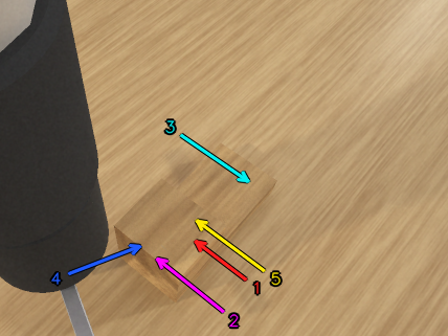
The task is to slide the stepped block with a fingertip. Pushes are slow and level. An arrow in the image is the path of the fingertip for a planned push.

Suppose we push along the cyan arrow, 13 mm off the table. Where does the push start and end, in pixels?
From [181, 135] to [247, 180]

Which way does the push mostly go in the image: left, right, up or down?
right

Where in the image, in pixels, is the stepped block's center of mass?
[187, 226]

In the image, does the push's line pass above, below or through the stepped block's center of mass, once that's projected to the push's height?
Above it

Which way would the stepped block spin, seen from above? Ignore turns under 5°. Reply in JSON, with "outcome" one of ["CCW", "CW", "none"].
{"outcome": "CW"}
